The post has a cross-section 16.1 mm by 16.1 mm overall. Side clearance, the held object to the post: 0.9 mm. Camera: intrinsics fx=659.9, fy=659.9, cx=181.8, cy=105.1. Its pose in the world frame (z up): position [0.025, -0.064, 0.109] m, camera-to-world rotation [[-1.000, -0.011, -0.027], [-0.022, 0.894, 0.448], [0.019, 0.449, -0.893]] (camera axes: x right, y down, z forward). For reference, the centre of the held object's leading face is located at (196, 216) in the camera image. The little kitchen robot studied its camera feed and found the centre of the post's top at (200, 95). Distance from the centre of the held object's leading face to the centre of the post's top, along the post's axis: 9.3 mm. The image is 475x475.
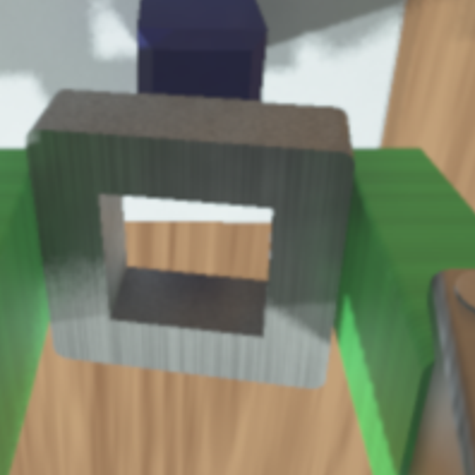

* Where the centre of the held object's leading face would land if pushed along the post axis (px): (193, 174)
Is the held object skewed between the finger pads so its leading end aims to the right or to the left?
Right
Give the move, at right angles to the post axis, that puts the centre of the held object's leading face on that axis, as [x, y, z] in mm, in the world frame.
[-0.5, -11.7, 0.0]
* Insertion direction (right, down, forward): [-0.02, -0.45, 0.89]
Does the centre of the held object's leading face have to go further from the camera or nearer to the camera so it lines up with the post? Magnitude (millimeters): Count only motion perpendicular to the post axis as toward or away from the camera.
11.5 mm nearer
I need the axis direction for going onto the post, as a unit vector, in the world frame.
[0.00, 0.00, -1.00]
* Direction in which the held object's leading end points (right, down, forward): [0.15, -0.47, 0.87]
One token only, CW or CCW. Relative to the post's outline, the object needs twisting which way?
CW
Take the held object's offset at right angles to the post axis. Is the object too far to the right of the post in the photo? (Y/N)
N
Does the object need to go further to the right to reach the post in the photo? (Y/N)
Y
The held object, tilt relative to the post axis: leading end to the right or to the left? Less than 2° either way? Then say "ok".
Right
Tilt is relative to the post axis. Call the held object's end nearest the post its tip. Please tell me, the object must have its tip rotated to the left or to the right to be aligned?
To the left.
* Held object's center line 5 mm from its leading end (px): (190, 243)
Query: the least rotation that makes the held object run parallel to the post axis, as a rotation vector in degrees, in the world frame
[2, -10, 0]
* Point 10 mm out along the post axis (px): (204, 134)
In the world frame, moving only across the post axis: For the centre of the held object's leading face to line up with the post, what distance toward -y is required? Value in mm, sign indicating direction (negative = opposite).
11.7
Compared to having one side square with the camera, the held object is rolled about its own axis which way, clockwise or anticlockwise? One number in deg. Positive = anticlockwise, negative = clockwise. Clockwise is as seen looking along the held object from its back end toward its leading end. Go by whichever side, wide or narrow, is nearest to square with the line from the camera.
10
